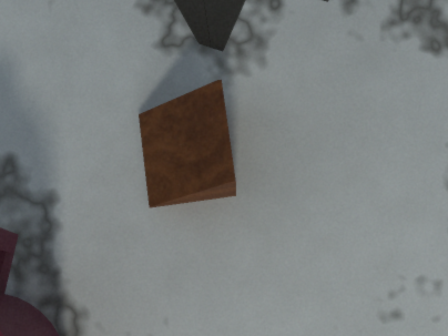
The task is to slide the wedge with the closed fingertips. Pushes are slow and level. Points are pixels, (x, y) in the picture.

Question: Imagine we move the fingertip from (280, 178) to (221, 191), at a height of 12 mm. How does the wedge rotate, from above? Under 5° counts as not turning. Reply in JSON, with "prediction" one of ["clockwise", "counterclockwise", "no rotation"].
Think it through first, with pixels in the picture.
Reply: In the picture, it goes mostly left.
The center of mass is at (198, 147).
The push's line passes below the center of mass.
Pushing left, below the center of mass, turns it clockwise.
Answer: {"prediction": "clockwise"}
